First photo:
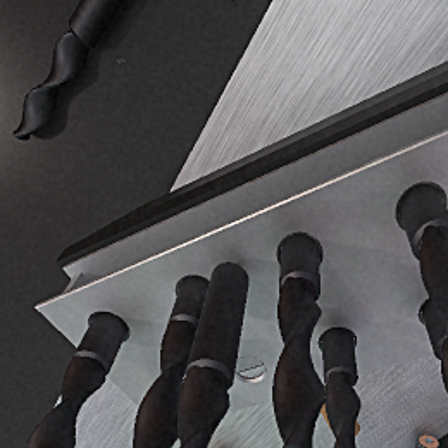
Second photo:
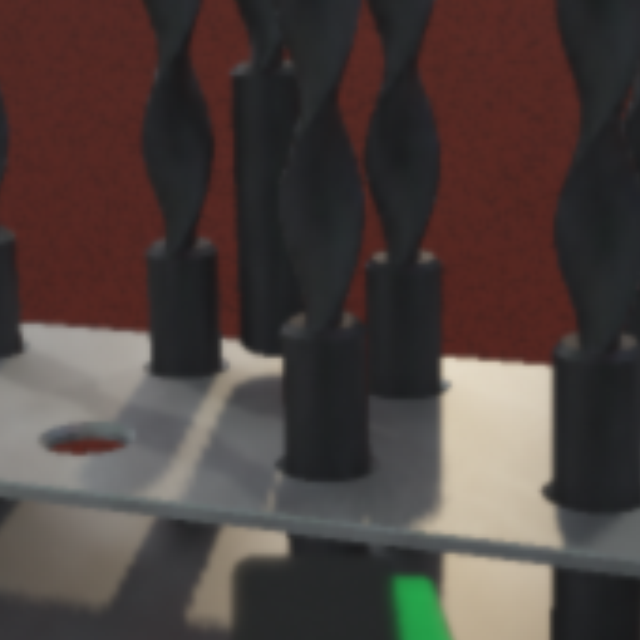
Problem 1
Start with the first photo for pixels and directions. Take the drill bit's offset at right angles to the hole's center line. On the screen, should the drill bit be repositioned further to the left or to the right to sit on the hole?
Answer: It should be repositioned further to the right.
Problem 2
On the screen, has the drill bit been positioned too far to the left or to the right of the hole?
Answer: It has been positioned too far to the left.
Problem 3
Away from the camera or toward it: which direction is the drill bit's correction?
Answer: Away from the camera.
